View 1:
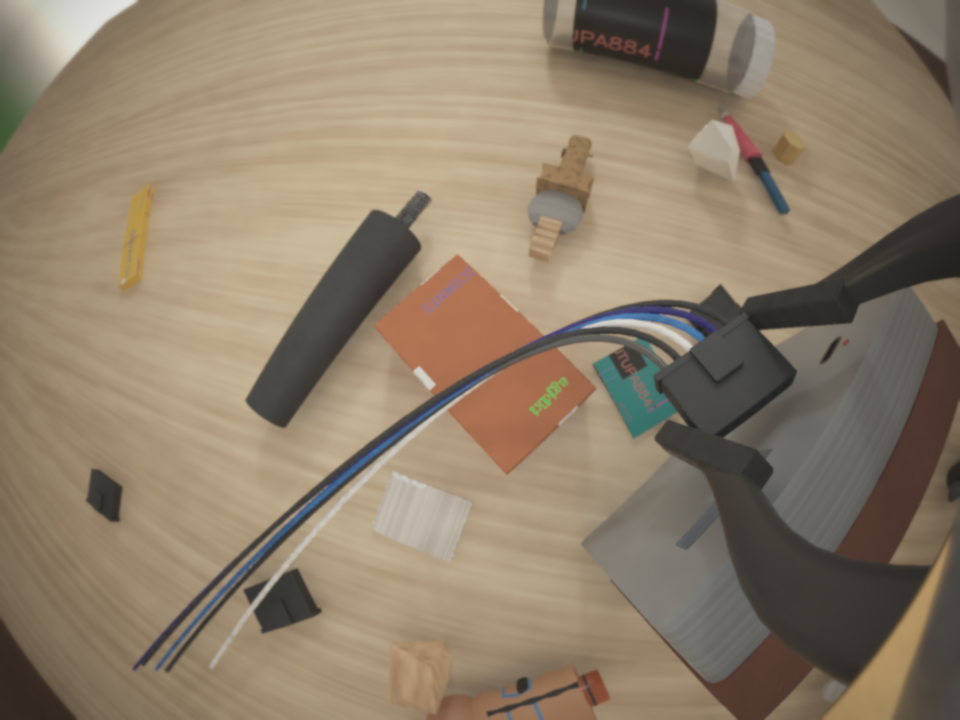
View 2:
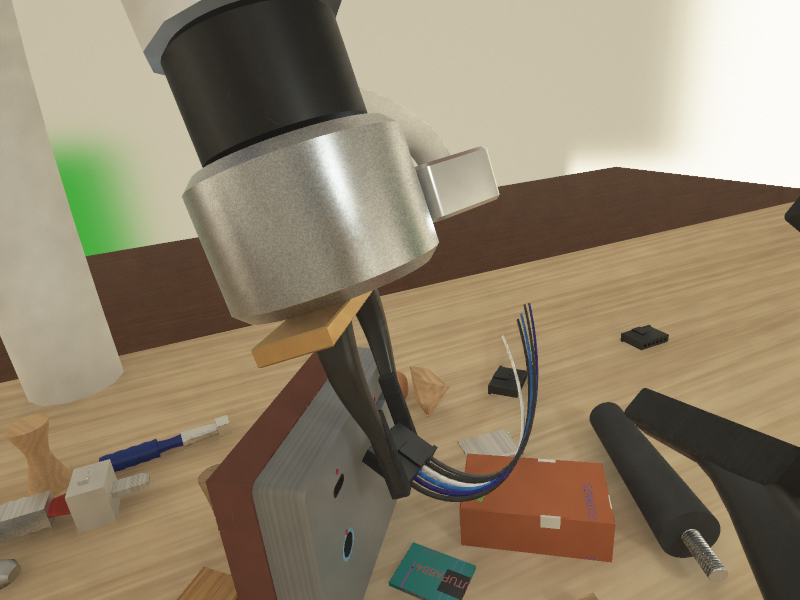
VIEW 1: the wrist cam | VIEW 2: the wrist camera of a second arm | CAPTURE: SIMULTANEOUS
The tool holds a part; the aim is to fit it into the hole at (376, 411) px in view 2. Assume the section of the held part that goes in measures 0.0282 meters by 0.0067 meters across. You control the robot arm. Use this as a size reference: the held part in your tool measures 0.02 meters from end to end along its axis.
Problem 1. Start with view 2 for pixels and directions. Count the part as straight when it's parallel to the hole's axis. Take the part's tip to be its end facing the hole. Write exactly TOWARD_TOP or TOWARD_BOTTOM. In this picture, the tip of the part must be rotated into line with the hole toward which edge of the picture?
TOWARD_BOTTOM
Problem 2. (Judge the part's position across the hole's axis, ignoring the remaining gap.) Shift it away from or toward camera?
Away
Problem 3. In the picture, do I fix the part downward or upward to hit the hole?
Fix it upward in the picture.
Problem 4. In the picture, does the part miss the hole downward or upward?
It misses downward in the picture.
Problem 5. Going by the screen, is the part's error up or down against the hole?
The error is down on the screen.
